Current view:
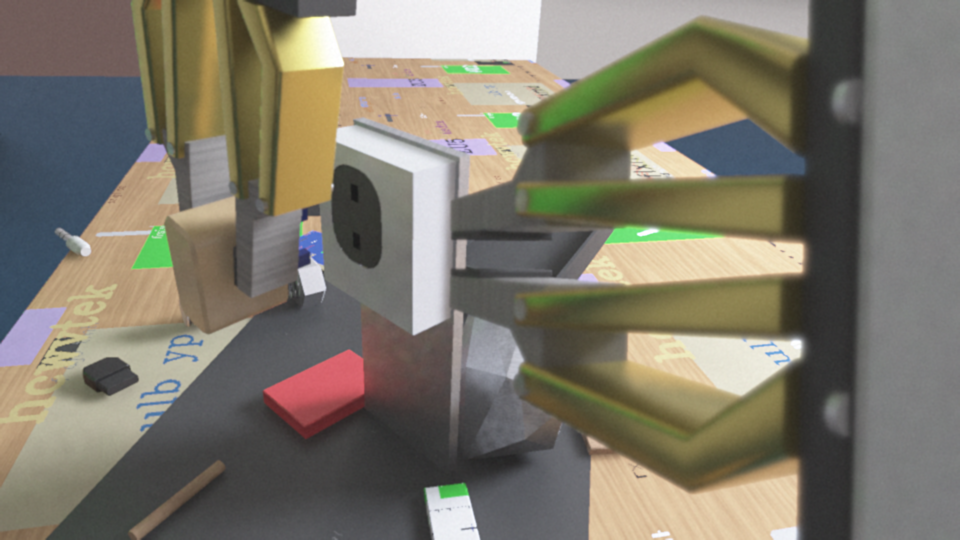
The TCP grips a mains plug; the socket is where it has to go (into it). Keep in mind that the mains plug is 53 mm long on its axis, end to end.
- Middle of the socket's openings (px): (355, 217)
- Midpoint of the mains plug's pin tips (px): (307, 233)
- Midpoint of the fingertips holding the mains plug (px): (239, 263)
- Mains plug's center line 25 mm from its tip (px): (253, 253)
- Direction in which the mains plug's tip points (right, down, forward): [0.70, -0.35, 0.63]
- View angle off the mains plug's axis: 63°
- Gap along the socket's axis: 17.5 mm
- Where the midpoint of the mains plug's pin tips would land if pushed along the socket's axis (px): (341, 223)
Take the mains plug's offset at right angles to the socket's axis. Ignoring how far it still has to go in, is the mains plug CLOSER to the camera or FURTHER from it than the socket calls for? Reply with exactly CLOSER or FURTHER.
FURTHER
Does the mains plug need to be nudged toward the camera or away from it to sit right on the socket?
Toward it
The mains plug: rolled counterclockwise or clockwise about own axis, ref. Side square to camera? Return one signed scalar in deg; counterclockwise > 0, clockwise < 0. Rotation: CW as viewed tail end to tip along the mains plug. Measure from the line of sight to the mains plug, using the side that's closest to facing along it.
-36
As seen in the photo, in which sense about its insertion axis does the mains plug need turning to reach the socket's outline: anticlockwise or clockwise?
anticlockwise
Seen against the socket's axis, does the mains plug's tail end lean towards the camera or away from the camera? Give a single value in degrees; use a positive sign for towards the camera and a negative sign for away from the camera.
-1
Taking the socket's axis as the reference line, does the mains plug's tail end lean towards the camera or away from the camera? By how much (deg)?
1° away
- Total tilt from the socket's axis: 3°
